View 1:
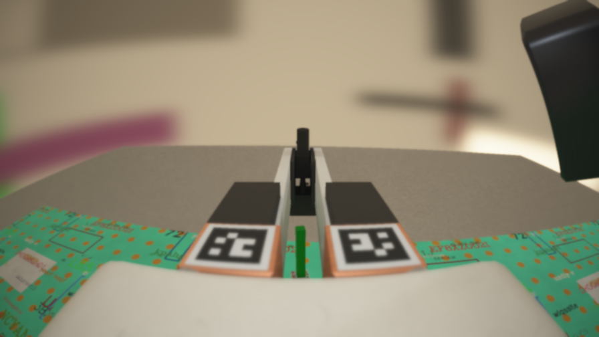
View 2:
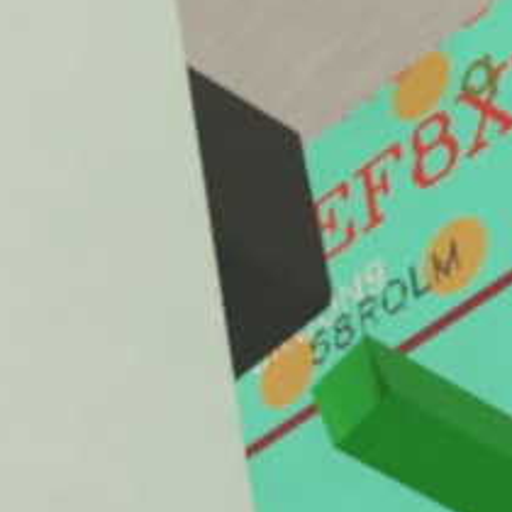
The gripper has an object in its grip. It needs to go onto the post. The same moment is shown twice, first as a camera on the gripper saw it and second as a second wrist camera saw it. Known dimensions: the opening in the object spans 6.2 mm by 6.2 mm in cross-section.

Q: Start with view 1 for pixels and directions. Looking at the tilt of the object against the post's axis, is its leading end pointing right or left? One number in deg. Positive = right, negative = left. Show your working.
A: Leading end at (302,210)
30 mm back along its center line: (302,163)
If it were straight, that would be at (302,163)
The difference has a component of 0.1 px right
At about 1.74 px/mm, that's 0.1 / 1.74 = 0.1 mm
Its tail end leans asin(0.1 / 30) = 0° that way
Answer: 0
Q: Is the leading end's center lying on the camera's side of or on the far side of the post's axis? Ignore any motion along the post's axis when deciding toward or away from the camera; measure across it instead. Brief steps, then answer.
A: View 1: leading end at (302,210), post at (300,228)
View 2: leading end at (234,280), post at (349,389)
Let g be the gap along the axis, d the offset away from view 1's camera, and s the offset to the right in view 1
s ≈ 1.4 mm
In view 1 it looks 10.9 mm out along the axis: 0.87 g + 0.5 d = 10.9
In view 2 it looks -2.6 mm across the axis (down is positive): -0.6 d - 0.8 s = -2.6
Solving: g = 11.1 mm, d = 2.5 mm
Answer: Far side
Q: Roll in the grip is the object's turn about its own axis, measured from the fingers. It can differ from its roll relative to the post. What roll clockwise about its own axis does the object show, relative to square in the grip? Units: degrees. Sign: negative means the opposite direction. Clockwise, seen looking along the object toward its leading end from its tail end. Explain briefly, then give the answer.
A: Across its leading end, its midline runs from (289,210) to (315,210)
Square in the fingers, that would run from (289,210) to (315,210)
So it's rolled about 0°
Answer: 0
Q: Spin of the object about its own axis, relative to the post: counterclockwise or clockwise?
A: Clockwise
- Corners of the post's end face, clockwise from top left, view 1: (295,226), (304,225), (305,230), (296,230)
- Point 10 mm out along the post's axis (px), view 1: (300,213)
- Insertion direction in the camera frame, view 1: [0.00, 0.96, 0.29]
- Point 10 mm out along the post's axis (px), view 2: (238,328)
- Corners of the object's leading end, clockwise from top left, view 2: (145,260), (301,126), (339,304), (166,441)
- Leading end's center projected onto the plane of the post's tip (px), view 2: (358,350)
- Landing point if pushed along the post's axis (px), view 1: (302,226)
